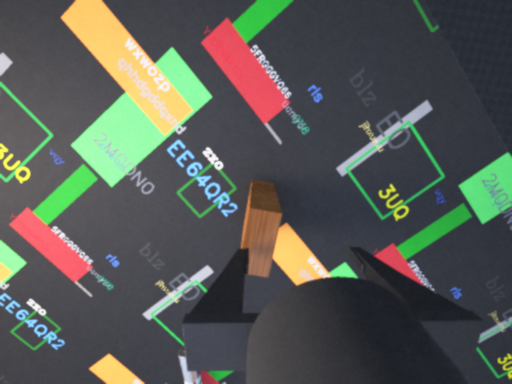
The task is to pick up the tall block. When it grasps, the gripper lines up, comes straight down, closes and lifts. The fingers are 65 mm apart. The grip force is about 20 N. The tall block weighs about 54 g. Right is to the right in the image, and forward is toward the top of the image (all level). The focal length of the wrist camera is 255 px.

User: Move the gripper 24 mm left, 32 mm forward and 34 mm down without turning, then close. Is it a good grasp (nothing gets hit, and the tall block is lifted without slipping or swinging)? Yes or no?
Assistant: No

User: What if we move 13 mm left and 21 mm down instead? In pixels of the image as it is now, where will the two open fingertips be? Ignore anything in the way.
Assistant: (232, 237) and (320, 236)

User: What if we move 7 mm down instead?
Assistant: (249, 246) and (344, 245)

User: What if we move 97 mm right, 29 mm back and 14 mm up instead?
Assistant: (402, 304) and (505, 302)

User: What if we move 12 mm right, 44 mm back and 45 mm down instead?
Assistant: (265, 271) and (339, 270)

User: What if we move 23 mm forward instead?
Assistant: (248, 218) and (351, 217)

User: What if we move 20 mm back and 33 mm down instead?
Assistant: (250, 253) and (331, 252)

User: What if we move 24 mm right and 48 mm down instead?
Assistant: (279, 223) and (357, 223)

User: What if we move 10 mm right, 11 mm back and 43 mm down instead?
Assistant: (262, 238) and (341, 237)
